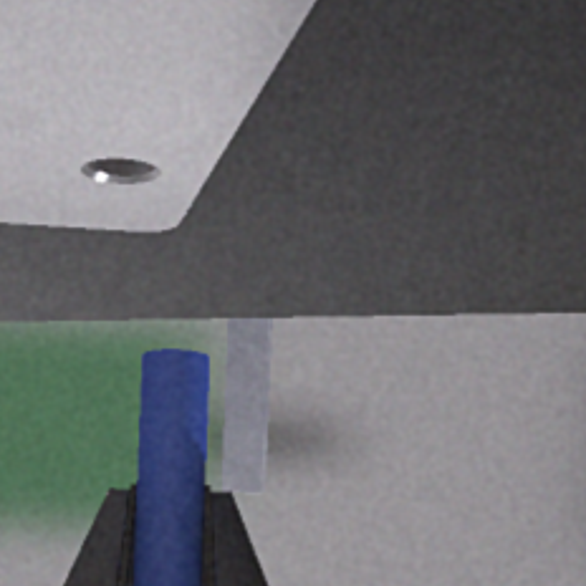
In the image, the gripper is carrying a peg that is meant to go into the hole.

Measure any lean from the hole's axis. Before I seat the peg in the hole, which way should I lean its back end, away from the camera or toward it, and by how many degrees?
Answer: Away from the camera, by 7.0 degrees.
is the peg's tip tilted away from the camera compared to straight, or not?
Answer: yes
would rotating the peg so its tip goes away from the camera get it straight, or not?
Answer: no
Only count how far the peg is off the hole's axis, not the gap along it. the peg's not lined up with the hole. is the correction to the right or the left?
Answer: to the left
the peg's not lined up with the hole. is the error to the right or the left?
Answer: to the right
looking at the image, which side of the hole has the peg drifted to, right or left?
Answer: right
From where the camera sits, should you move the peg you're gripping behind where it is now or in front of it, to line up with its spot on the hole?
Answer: Behind
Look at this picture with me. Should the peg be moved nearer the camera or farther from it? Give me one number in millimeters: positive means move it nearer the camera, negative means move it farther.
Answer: -21 mm
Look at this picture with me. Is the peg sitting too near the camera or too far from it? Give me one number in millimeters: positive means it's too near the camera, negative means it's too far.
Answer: +21 mm
